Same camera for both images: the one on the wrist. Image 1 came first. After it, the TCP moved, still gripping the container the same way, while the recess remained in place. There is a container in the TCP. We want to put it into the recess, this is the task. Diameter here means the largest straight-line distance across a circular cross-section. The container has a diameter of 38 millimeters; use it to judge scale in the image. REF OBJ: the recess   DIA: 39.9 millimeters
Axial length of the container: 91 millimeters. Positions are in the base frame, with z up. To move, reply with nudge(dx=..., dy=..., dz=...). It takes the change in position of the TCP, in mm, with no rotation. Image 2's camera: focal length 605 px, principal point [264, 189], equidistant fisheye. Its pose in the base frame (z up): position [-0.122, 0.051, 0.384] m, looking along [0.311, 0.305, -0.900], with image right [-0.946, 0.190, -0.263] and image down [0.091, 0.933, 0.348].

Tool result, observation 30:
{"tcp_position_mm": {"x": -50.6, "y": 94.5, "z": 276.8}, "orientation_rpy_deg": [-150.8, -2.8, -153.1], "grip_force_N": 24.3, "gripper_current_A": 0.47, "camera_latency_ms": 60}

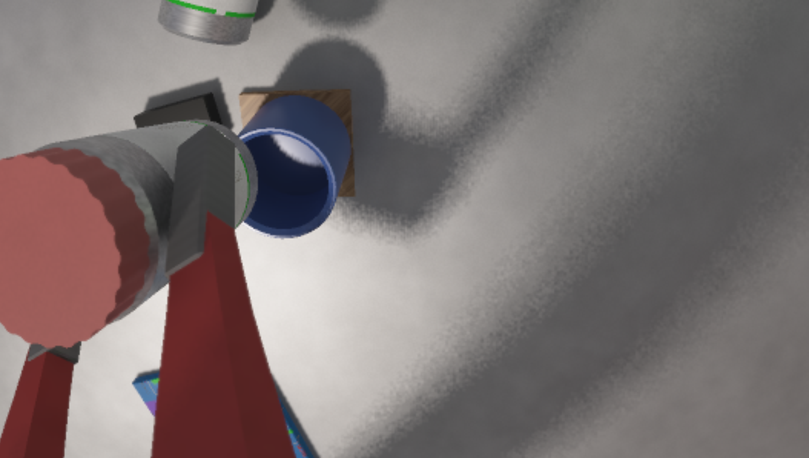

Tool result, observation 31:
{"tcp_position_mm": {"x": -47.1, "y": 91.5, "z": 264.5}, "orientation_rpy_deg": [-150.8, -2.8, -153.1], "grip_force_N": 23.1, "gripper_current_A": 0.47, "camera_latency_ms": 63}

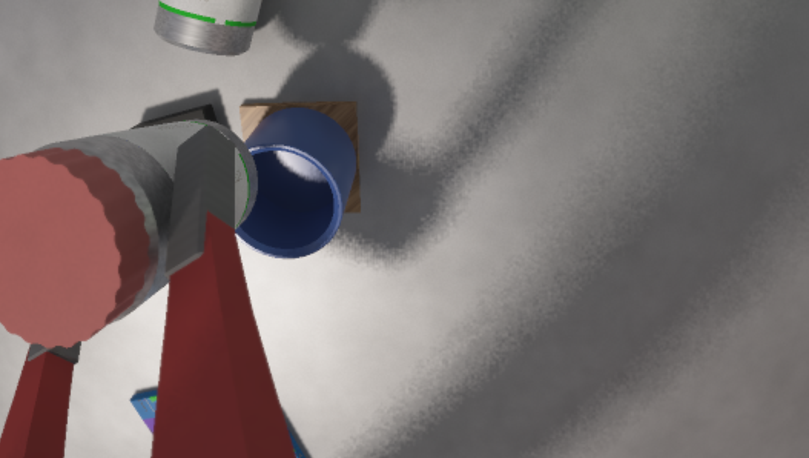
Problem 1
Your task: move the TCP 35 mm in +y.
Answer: nudge(dx=0.0, dy=35.0, dz=0.0)

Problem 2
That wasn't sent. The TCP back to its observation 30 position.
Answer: nudge(dx=-3.5, dy=3.0, dz=12.3)
